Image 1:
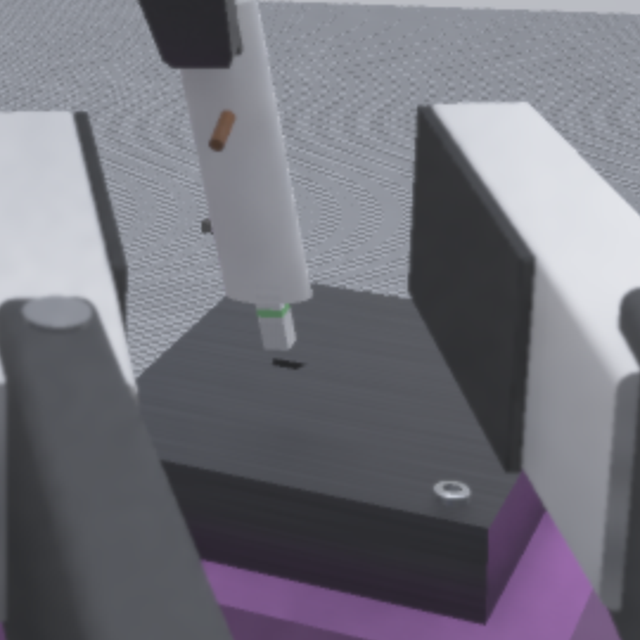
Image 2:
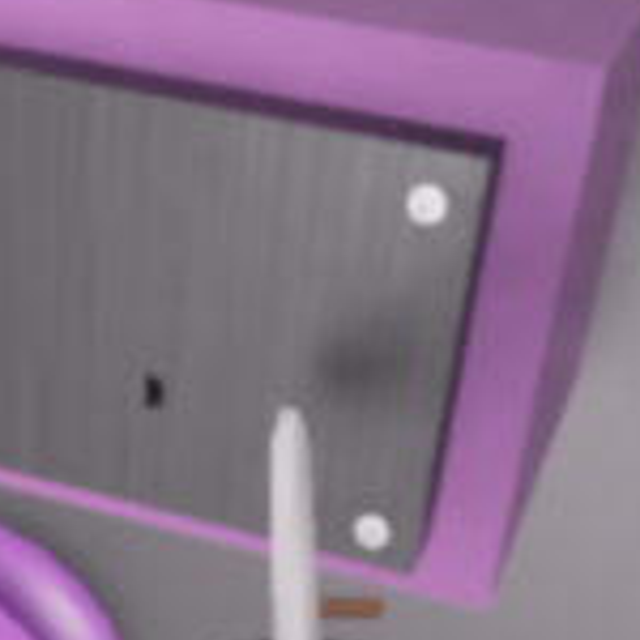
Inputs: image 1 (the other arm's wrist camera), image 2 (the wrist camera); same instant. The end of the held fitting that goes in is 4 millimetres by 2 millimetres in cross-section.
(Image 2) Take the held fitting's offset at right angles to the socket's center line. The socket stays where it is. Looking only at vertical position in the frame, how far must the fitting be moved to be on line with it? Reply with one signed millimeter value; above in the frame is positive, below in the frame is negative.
-3.1 mm
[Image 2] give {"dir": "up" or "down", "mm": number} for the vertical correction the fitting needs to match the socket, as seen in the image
{"dir": "down", "mm": 3.1}
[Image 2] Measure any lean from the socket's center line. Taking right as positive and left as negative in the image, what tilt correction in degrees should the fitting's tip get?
18°
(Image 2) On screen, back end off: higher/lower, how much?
Lower, 6°
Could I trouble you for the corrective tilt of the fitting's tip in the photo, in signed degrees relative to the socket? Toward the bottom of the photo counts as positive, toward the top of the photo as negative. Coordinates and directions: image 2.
+6°
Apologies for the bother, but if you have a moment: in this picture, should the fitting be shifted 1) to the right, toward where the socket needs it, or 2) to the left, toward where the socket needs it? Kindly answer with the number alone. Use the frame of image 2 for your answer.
2
